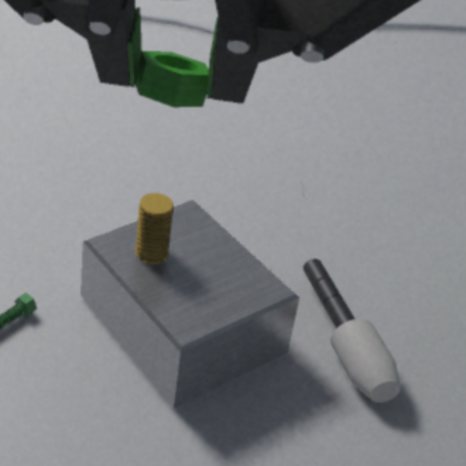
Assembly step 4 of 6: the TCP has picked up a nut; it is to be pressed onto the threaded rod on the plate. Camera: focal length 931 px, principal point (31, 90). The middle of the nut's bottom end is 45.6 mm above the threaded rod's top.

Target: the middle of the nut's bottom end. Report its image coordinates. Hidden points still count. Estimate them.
(167, 95)
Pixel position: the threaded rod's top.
(156, 202)
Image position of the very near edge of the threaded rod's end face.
(155, 213)
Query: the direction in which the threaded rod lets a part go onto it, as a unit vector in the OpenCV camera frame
[0.00, 0.84, 0.54]
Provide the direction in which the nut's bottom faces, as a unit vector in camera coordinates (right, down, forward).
[-0.20, 0.93, 0.32]
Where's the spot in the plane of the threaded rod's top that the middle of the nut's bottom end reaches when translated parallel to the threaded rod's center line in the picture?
(154, 236)
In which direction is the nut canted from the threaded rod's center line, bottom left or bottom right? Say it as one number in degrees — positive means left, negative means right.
9
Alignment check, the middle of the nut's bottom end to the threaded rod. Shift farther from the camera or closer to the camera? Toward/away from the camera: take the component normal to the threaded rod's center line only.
farther
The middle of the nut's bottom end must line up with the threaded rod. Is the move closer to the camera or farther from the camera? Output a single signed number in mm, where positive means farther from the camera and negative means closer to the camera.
14.4
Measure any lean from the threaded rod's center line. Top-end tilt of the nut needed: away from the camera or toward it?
The top end needs tilting 15° toward the camera.
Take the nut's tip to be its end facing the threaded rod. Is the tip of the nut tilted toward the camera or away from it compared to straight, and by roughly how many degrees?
Toward the camera, 15°
